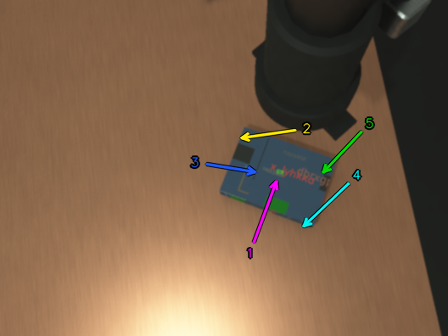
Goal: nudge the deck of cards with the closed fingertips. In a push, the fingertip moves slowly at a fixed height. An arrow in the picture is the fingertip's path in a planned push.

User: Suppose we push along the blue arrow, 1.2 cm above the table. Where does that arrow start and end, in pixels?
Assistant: From [206, 164] to [254, 171]

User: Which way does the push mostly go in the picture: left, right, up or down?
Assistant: right

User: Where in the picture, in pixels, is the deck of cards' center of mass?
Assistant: [278, 177]

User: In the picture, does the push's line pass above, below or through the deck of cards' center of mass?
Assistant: Through it

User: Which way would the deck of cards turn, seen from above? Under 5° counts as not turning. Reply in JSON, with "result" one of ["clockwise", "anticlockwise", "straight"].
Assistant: {"result": "straight"}
